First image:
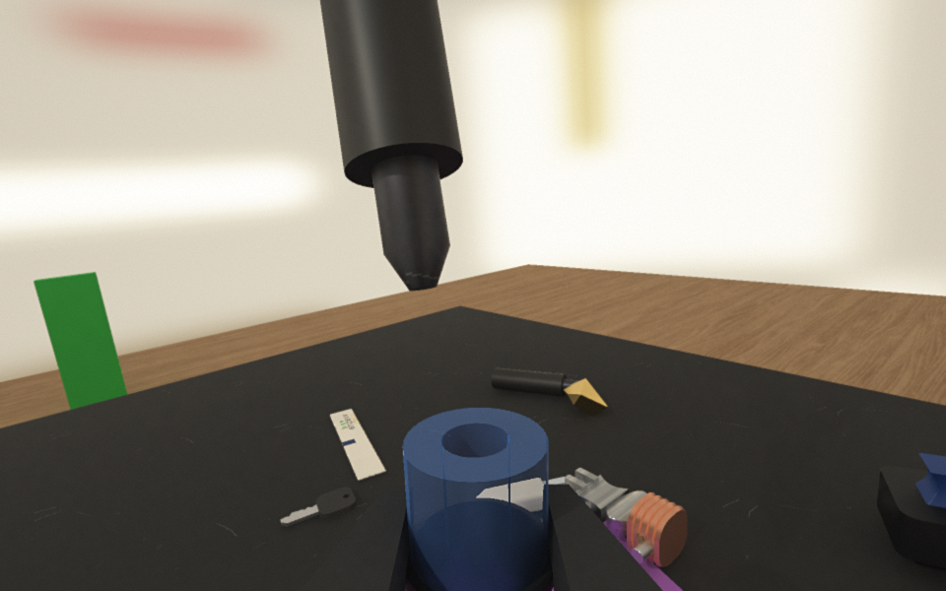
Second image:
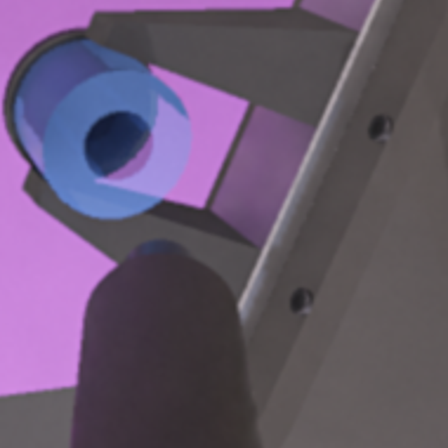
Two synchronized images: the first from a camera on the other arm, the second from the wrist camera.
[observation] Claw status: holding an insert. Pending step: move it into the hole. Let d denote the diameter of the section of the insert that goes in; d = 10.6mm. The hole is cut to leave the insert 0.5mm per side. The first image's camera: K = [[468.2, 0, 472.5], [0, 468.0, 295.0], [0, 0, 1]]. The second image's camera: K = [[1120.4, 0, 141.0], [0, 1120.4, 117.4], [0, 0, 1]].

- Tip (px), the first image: (423, 288)
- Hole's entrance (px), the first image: (475, 439)
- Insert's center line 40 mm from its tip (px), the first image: (386, 49)
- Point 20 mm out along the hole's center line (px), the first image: (471, 326)
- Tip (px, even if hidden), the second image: (159, 256)
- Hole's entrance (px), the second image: (118, 145)
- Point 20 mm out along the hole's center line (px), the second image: (159, 189)
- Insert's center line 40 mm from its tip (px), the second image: (165, 419)
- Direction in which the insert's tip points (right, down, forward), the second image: [0.00, -0.30, 0.95]
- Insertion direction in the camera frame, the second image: [-0.31, -0.29, 0.91]
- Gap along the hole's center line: 26.7 mm
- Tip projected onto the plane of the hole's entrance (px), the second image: (105, 189)
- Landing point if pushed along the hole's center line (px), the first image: (431, 443)
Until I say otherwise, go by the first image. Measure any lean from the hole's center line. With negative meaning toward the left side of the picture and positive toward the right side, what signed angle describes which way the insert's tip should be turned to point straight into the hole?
-6.4°
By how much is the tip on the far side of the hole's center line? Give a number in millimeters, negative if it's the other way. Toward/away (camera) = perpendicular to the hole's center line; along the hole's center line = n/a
-0.4
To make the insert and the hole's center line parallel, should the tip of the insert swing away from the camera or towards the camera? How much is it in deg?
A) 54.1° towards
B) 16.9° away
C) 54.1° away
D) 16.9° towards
B
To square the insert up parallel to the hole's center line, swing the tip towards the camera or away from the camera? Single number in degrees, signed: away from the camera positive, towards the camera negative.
16.9
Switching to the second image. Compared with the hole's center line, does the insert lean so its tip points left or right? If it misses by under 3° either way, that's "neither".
Right
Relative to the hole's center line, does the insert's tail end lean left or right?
Left
